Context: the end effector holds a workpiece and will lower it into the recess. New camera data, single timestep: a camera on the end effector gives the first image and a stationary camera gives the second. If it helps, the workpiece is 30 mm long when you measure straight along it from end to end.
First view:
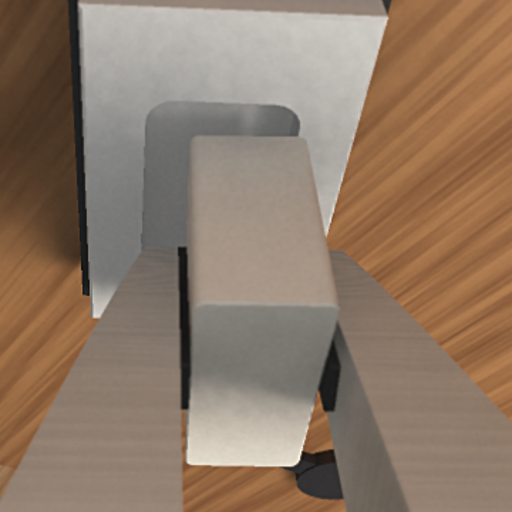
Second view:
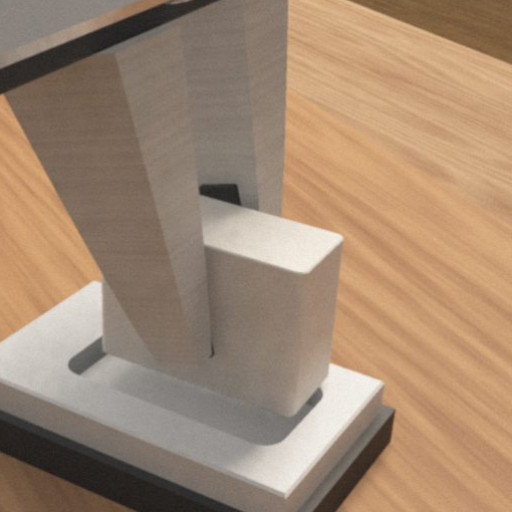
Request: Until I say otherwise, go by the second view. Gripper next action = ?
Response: Shift the workpiece 3.8 mm to the left and 3.0 mm toward the viewer. Then slide it straight in.
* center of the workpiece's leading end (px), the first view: (238, 229)
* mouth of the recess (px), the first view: (212, 213)
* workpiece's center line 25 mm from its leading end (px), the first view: (250, 364)
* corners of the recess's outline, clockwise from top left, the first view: (146, 99), (304, 106), (262, 301), (139, 297)
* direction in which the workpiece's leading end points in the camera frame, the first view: [0.01, -0.66, 0.75]
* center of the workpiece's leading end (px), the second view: (215, 363)
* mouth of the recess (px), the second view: (194, 378)
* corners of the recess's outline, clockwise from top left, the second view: (58, 367), (128, 316), (331, 389), (273, 451)
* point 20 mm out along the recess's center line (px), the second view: (197, 287)
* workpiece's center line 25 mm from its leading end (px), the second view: (220, 247)
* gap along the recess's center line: 1.7 mm
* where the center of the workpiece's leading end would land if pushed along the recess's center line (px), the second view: (214, 370)
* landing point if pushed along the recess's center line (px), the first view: (238, 221)
